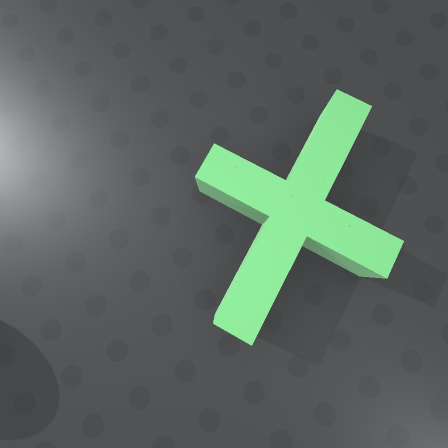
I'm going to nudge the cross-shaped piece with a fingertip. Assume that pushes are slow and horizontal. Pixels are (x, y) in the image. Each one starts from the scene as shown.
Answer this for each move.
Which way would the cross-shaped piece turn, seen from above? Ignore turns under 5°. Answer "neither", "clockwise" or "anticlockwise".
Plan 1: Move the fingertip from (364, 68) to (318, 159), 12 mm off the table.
neither
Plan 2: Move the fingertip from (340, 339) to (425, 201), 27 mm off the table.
anticlockwise
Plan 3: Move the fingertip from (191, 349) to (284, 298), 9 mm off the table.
anticlockwise
